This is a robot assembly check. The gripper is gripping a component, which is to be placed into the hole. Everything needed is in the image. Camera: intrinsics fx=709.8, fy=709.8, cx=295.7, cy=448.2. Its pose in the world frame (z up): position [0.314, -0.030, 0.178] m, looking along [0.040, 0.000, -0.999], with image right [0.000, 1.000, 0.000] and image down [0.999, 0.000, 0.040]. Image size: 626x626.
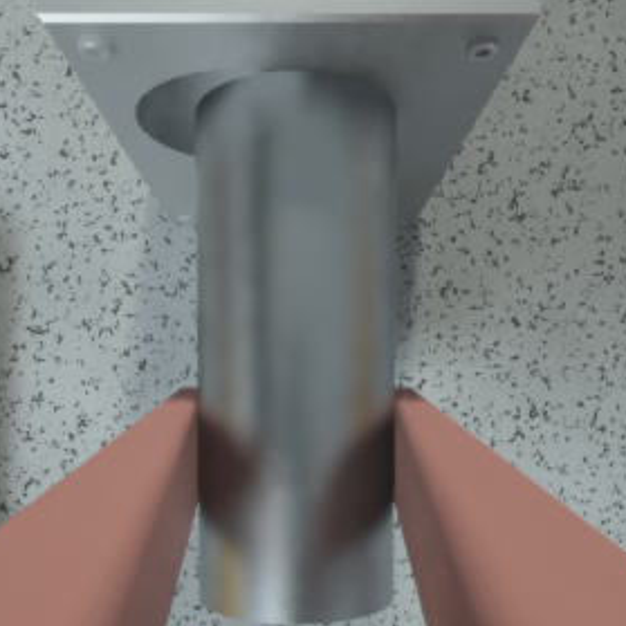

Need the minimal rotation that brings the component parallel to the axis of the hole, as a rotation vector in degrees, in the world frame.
[0, -1, 0]

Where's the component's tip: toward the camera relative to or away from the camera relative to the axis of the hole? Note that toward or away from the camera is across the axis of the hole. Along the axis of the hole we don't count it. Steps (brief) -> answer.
Tip at (296, 118), hole at (249, 123)
Gap along the axis ≈ 0.4 mm
Pushed straight in, it lands at (296, 115)
Its miss has a component of 8.9 px toward the camera
Scale that way ≈ 2.66 px/mm
Offset = 8.9 / 2.66 = 3.3 mm
Final answer: toward

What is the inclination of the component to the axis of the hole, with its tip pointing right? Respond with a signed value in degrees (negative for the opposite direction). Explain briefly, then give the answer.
Tip at (296, 118)
50 mm back along its center line: (296, 436)
If it were straight, that would be at (296, 436)
The difference has a component of 0.1 px left
At about 6.23 px/mm, that's 0.1 / 6.23 = 0.0 mm
Its rear end leans asin(0.0 / 50) = 0° that way
Final answer: 0

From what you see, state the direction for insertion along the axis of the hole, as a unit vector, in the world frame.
[-1.00, 0.00, 0.00]

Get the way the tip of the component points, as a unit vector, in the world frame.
[-1.00, 0.00, 0.02]

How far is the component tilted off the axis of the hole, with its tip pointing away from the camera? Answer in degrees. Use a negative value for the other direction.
-1

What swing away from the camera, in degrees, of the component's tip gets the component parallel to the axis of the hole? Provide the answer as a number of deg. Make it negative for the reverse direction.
1

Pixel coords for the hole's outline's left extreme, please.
(137, 122)
